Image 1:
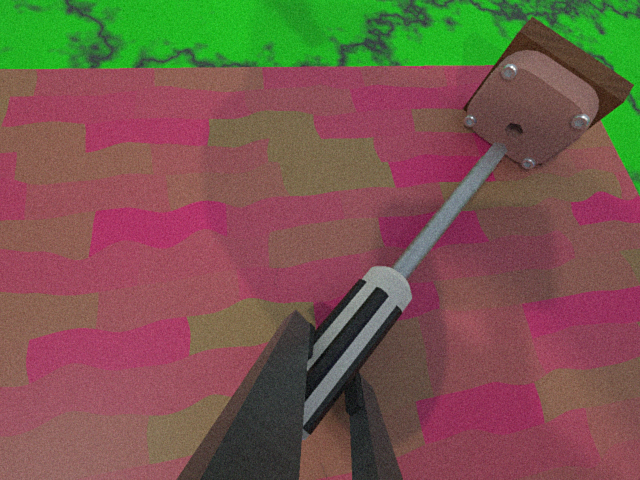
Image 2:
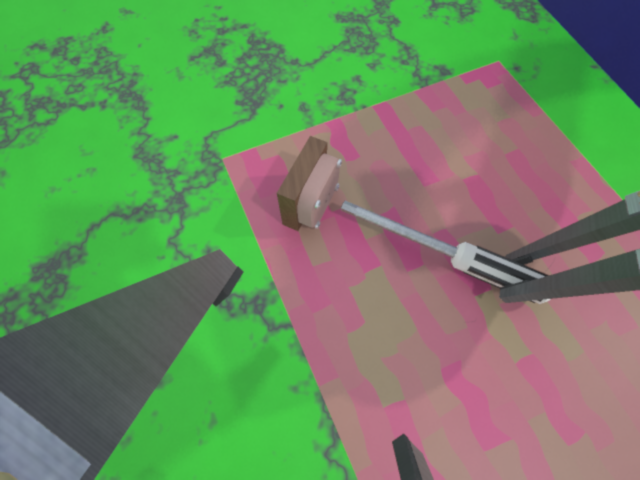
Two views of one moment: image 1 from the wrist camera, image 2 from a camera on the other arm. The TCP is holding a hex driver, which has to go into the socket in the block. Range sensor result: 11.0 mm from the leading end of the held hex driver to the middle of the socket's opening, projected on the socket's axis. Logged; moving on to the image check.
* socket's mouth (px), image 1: x=513, y=130
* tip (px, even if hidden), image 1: x=499, y=148
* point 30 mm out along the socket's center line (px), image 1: x=482, y=172
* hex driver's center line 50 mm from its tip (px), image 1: x=438, y=223
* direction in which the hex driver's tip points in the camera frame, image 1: [0.65, -0.68, 0.35]
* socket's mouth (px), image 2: x=327, y=197
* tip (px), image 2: x=342, y=205
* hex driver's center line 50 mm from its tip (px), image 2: x=412, y=234
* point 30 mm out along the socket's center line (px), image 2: x=369, y=214
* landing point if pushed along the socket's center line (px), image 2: x=327, y=199
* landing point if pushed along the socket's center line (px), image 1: x=510, y=133

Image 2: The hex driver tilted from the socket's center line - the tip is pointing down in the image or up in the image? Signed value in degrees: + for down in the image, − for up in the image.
-1

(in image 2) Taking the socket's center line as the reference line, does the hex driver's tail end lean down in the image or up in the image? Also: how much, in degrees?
down, 1°

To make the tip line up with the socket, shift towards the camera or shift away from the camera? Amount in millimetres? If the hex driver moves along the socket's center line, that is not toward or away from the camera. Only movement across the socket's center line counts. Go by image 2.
towards, 1.9 mm

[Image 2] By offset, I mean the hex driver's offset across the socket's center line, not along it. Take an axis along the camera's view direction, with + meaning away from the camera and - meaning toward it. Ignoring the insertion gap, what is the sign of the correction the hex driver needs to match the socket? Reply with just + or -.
-

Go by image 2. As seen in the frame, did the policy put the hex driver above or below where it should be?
Below

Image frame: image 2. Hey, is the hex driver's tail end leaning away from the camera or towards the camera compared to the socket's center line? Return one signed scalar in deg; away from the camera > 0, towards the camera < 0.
-1
